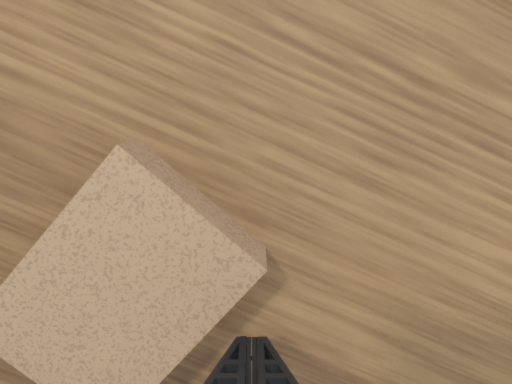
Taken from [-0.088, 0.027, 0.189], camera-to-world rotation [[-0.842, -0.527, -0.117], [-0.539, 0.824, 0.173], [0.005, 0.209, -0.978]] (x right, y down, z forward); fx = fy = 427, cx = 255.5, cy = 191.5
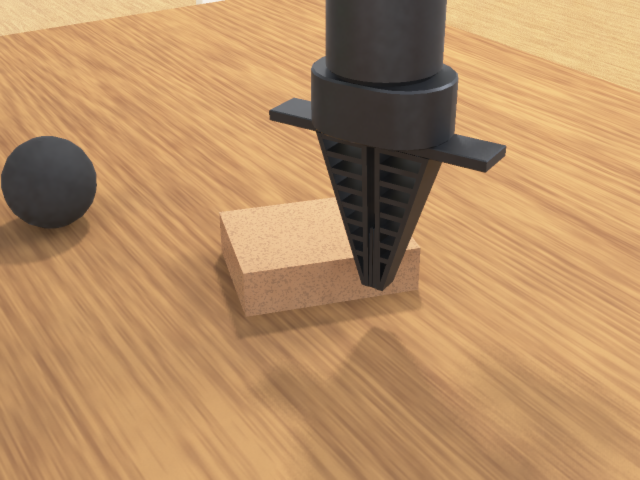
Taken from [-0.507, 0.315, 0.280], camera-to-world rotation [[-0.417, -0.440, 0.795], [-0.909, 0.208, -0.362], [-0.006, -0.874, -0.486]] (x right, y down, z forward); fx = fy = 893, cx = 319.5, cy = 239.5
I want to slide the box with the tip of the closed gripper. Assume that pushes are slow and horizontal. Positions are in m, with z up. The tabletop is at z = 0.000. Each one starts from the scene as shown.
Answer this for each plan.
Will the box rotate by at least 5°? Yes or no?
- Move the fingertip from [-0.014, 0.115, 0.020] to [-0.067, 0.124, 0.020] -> No
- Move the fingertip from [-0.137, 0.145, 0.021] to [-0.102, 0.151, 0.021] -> Yes
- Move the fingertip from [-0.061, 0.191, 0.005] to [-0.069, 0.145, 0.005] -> Yes
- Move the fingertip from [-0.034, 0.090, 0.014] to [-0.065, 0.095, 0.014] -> Yes
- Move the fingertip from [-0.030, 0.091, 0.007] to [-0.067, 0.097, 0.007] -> Yes
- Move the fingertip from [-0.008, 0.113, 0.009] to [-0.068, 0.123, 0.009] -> No
